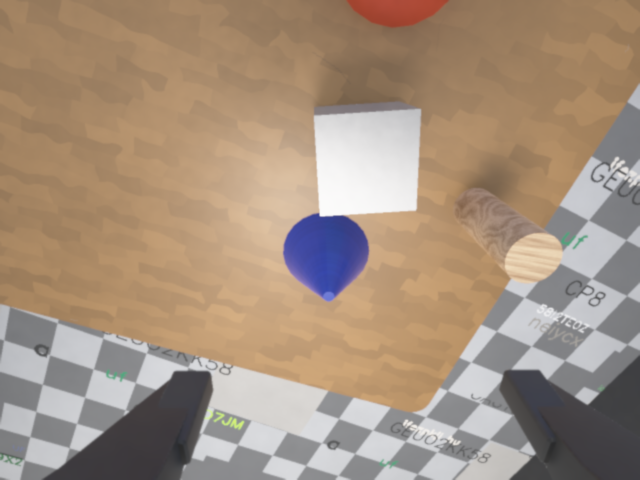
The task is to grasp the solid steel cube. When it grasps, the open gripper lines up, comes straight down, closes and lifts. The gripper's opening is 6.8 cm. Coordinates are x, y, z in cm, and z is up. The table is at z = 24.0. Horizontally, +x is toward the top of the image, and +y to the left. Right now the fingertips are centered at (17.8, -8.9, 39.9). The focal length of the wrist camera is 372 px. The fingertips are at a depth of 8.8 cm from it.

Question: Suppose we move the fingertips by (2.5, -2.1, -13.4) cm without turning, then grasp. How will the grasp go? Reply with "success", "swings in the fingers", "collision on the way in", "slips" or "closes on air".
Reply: success
